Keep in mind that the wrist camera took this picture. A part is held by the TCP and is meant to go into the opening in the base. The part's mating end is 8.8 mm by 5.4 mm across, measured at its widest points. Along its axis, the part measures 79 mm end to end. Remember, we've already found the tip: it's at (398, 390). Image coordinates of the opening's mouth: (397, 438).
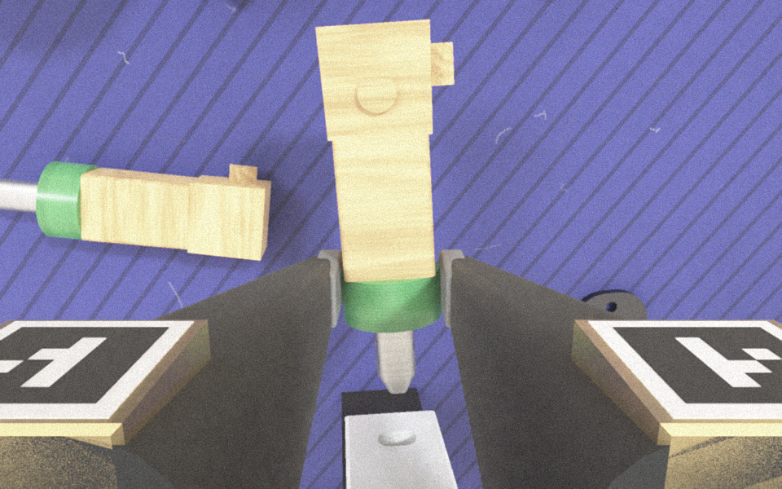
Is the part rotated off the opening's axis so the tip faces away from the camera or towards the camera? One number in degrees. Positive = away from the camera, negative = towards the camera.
-1
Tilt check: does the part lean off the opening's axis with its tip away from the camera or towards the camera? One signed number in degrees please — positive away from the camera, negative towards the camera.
-1
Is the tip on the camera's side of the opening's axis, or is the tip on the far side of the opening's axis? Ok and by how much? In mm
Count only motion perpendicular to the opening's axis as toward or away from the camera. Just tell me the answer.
2.8 mm to the camera's side
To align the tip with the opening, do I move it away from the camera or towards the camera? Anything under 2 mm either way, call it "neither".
away
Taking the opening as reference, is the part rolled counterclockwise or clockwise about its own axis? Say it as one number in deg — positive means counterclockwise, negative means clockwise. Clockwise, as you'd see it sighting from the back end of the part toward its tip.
-5
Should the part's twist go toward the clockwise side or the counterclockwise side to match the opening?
counterclockwise
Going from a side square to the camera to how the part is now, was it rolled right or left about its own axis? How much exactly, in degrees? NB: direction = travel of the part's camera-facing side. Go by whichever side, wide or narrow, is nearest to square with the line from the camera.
1° left
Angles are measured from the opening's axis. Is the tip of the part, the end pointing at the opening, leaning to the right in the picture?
Yes
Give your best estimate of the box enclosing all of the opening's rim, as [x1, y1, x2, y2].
[377, 430, 416, 446]
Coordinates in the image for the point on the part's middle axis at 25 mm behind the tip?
(391, 287)
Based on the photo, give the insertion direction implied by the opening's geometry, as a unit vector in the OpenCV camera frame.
[0.02, 0.96, 0.26]
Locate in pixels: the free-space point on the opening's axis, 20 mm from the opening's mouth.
(395, 362)
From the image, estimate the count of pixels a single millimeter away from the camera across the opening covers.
2.4
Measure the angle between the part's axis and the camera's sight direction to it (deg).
61
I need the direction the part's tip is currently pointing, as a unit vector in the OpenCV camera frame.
[0.06, 0.97, 0.25]
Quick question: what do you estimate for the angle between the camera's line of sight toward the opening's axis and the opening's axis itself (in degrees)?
56
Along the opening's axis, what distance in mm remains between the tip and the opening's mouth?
14.3 mm
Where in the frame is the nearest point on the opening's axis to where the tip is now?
(396, 384)
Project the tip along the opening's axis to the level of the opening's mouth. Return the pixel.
(398, 445)
